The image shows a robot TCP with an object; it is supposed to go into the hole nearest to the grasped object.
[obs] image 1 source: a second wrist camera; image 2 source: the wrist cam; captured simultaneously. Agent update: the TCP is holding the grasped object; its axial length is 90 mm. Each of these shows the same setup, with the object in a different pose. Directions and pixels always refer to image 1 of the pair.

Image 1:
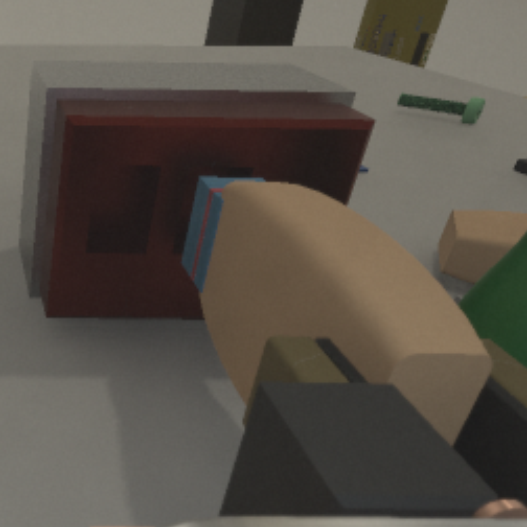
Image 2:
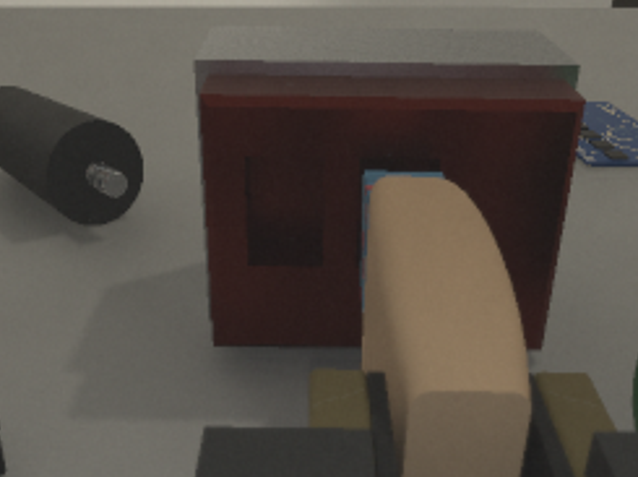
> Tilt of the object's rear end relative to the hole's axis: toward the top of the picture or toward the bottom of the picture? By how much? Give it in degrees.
0 degrees
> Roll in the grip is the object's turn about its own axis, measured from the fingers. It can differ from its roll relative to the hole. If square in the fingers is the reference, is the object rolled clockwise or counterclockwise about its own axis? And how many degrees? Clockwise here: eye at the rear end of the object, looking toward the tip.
0 degrees
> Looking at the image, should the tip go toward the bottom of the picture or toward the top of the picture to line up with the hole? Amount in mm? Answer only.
0.0 mm
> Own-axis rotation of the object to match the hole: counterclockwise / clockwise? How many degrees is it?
0 degrees
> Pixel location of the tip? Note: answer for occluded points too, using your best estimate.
(218, 220)

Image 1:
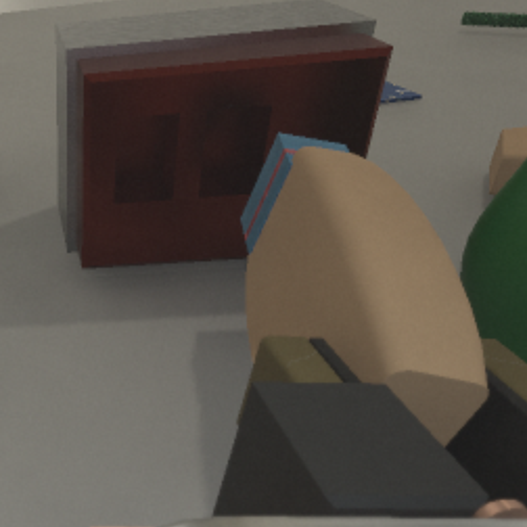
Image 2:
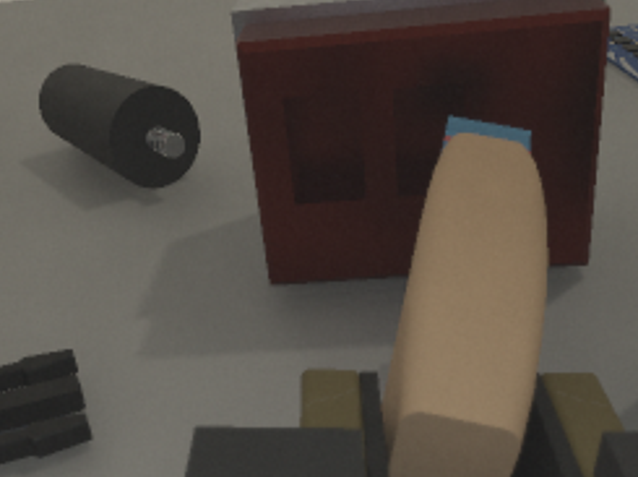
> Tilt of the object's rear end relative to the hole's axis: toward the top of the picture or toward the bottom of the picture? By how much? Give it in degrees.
Down, 6 degrees
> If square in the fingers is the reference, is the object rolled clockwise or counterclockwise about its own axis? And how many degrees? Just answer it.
Clockwise, 5 degrees
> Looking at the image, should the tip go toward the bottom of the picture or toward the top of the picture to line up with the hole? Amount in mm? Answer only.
Down, 0.7 mm
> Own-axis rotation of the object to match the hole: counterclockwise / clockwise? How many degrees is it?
Counterclockwise, 12 degrees
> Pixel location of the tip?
(289, 181)

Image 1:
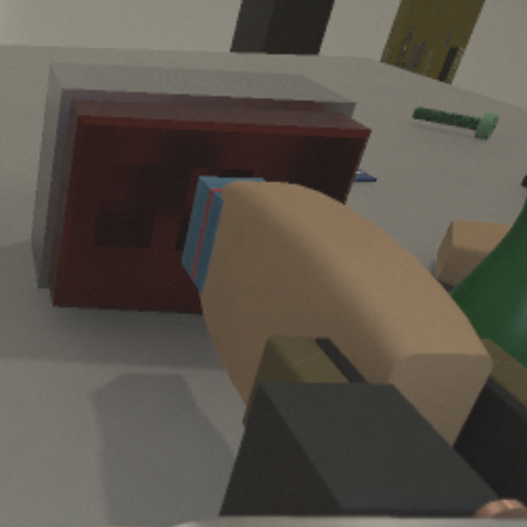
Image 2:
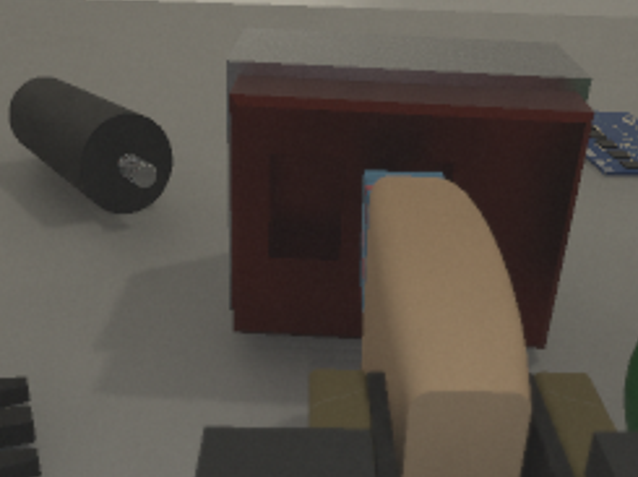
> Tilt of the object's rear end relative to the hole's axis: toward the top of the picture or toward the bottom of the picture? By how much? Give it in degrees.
0 degrees
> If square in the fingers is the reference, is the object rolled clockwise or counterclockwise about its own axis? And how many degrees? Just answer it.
0 degrees
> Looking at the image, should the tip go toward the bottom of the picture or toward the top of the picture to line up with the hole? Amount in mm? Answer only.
Down, 3.8 mm
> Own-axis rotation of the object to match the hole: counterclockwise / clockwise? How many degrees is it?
Clockwise, 1 degree
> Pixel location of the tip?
(218, 220)
